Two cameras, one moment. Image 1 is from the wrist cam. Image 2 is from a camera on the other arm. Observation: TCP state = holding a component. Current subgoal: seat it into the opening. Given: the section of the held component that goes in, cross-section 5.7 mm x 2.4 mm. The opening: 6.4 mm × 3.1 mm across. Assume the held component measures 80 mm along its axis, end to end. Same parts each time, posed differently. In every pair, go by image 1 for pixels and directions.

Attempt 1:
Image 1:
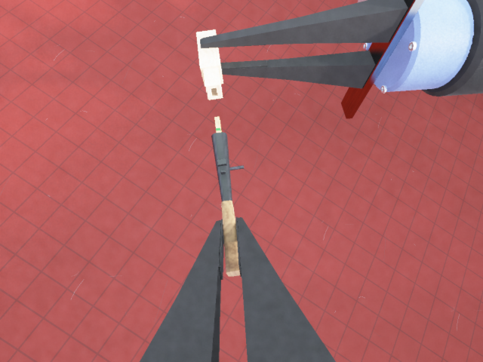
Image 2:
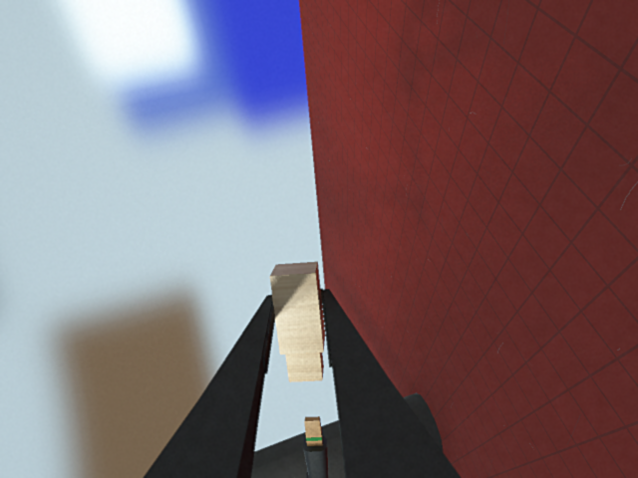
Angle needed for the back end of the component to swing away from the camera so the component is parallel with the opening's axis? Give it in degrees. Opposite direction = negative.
0.0

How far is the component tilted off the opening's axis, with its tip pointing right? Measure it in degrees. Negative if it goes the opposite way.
0.4

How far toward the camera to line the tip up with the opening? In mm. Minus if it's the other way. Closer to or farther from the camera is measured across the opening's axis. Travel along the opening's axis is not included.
0
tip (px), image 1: [217, 119]

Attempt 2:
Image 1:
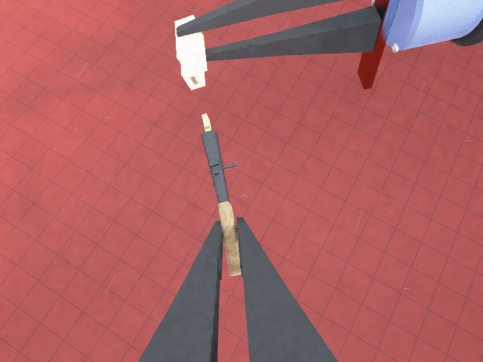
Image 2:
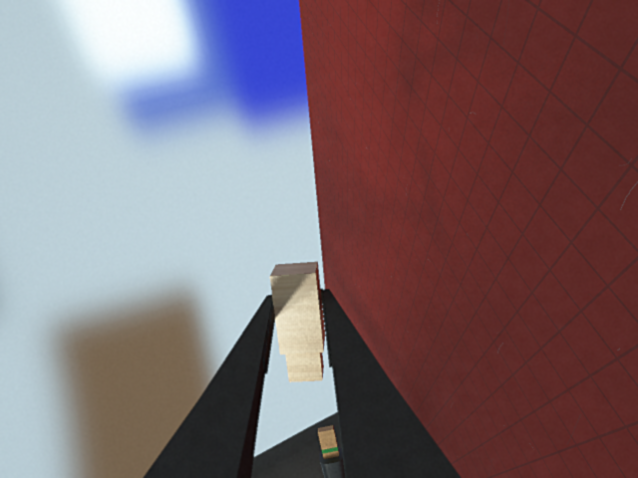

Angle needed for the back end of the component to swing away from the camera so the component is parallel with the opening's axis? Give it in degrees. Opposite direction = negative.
-4.4

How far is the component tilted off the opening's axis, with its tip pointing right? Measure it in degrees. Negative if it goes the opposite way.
-5.8

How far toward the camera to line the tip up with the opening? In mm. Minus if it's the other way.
4
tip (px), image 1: [205, 116]

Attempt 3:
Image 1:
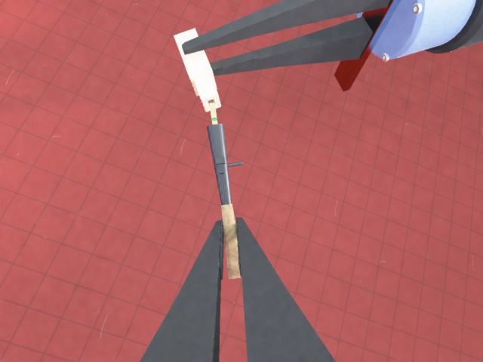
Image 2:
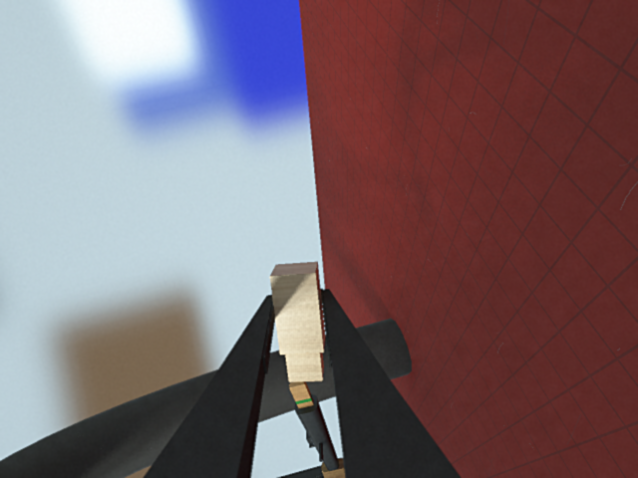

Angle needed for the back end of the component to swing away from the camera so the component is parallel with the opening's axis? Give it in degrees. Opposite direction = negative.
-10.2

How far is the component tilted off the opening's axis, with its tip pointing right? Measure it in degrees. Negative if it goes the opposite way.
12.5

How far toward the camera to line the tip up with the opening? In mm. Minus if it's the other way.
-4
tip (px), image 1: [212, 105]
